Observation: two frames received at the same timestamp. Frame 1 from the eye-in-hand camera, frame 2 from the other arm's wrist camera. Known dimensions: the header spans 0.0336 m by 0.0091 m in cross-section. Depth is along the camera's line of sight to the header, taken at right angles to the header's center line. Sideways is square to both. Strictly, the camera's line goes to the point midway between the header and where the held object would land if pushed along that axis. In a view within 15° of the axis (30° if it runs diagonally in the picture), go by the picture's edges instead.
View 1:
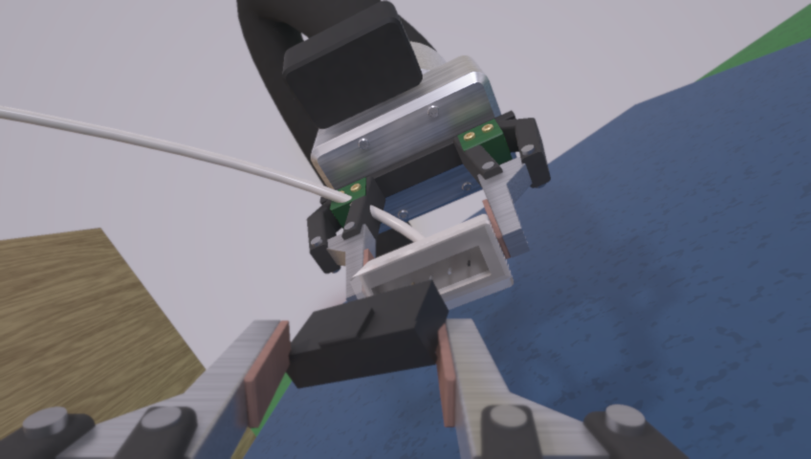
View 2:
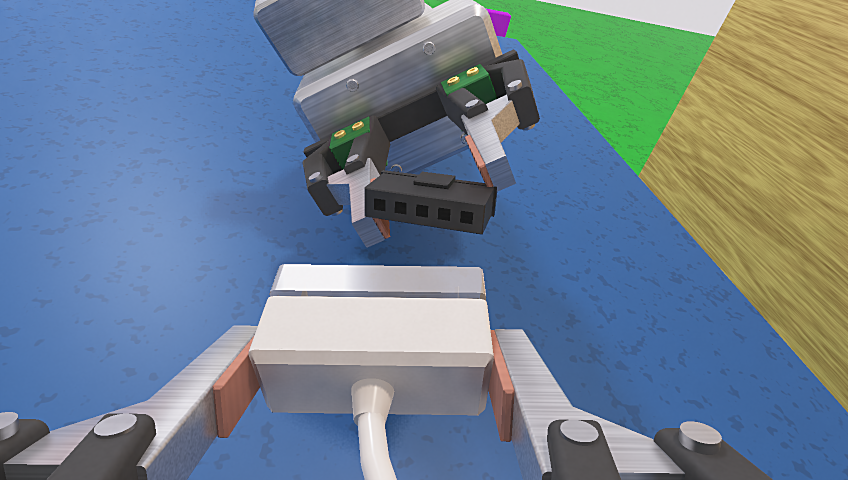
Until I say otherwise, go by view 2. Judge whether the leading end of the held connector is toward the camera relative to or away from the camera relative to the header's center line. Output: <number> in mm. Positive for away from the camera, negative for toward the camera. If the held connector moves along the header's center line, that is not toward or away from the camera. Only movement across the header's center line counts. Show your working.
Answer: View 2: leading end at (422, 211), header at (382, 297)
View 1: leading end at (377, 310), header at (429, 281)
Let g be the gap along the axis, d the offset away from view 2's camera, and s the offset to the right in view 2
s ≈ 8.2 mm
In view 2 it looks 23.4 mm out along the axis: 0.73 g - 0.69 d + 0.04 s = 23.4
In view 1 it looks 10.2 mm out along the axis: 0.27 g + 0.67 d + 0.69 s = 10.2
Solving: g = 27.5 mm, d = -4.3 mm
Answer: -4.3
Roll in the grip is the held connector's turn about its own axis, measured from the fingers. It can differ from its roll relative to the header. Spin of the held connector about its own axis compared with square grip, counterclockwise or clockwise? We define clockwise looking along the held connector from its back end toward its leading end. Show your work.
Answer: Across its leading end, its midline runs from (364, 202) to (483, 220)
Square in the fingers, that would run from (370, 229) to (479, 190)
So it's rolled about 28° counterclockwise
Answer: Counterclockwise
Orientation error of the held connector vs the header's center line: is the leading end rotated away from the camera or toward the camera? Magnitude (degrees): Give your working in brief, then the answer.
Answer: Leading end at (422, 211)
10 mm back along its center line: (432, 198)
If it were straight, that would be at (422, 190)
The difference has a component of 6.8 px away from the camera
At about 2.96 px/mm, that's 6.8 / 2.96 = 2.3 mm
Its back end leans asin(2.3 / 10) = 13° that way, so its leading end points toward the camera
Answer: Toward, 13°
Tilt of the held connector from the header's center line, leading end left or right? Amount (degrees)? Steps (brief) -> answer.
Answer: Leading end at (422, 211)
10 mm back along its center line: (432, 198)
If it were straight, that would be at (422, 190)
The difference has a component of 10.4 px right
At about 3.55 px/mm, that's 10.4 / 3.55 = 2.9 mm
Its back end leans asin(2.9 / 10) = 17° that way, so its leading end points left
Answer: Left, 17°
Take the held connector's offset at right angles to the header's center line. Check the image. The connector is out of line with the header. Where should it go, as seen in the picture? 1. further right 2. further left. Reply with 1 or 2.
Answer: 2
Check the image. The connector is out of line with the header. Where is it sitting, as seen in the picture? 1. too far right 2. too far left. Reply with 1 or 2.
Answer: 1
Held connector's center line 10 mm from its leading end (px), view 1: (361, 339)
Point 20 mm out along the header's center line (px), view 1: (422, 303)
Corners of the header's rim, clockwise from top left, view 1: (370, 288), (478, 245), (491, 274), (383, 316)
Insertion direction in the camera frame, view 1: [0.14, -0.15, 0.98]
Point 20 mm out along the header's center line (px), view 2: (388, 240)
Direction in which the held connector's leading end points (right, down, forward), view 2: [-0.28, 0.39, -0.87]
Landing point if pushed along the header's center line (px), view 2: (420, 284)
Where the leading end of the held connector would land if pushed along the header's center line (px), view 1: (397, 279)
